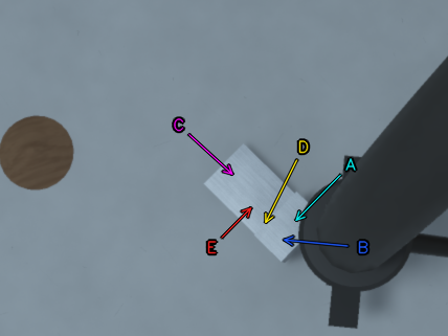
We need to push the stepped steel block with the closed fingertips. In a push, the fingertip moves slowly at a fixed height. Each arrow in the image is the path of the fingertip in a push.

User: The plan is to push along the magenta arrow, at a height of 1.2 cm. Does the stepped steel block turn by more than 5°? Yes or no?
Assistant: No
